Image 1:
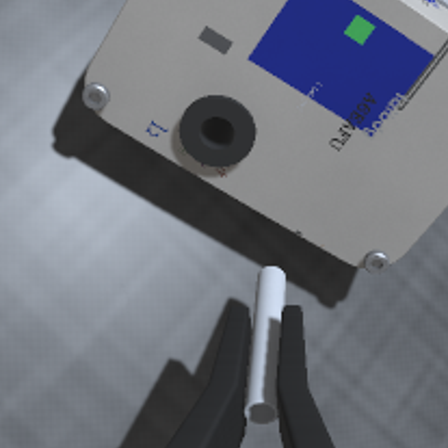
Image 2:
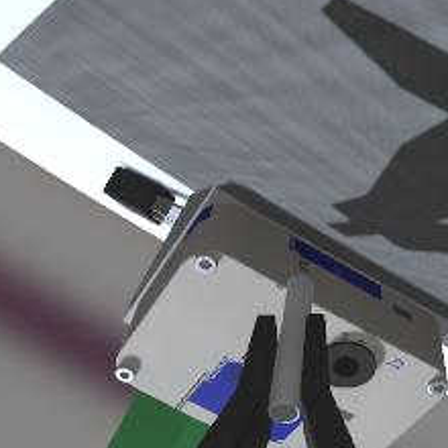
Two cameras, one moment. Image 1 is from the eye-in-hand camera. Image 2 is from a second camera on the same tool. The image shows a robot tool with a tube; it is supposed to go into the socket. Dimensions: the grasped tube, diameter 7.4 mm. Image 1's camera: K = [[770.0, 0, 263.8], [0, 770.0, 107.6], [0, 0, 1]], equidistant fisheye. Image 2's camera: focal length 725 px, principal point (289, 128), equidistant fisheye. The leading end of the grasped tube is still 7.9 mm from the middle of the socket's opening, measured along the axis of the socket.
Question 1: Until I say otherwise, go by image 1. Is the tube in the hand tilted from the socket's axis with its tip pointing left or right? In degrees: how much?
left, 1 deg
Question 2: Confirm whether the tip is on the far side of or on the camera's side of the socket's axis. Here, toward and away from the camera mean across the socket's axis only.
far side
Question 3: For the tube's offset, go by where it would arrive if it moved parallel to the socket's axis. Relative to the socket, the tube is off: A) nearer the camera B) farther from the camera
B
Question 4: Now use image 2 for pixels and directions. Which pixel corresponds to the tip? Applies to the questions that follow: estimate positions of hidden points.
(300, 285)
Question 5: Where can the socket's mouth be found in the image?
(346, 367)
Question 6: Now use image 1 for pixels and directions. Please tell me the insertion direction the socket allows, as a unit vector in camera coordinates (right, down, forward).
[0.07, -0.40, 0.91]
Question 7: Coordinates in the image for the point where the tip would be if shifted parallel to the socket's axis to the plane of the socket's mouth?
(273, 260)
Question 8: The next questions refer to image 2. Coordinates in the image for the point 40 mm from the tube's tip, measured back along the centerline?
(287, 385)
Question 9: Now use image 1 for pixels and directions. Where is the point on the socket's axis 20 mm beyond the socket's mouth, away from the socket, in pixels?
(205, 172)
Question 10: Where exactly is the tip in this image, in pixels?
(271, 277)
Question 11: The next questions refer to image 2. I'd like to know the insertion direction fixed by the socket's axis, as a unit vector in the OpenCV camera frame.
[0.07, -0.40, 0.91]
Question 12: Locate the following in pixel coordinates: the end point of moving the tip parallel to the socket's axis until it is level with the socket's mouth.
(302, 269)
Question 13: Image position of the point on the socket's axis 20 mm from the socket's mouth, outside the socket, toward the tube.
(345, 412)
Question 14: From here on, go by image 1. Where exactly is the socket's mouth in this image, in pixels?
(216, 133)
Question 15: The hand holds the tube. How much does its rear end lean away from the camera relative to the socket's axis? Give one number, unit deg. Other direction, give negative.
0
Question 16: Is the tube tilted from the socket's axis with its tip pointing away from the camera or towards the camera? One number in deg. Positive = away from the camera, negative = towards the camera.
0
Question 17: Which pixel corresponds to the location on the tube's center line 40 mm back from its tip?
(263, 384)
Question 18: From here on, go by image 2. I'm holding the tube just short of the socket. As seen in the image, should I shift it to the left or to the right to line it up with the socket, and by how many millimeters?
To the right, 14.5 mm
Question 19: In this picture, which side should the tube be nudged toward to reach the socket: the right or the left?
It should be nudged toward the right.
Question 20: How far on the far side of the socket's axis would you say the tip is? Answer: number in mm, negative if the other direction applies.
-37.4
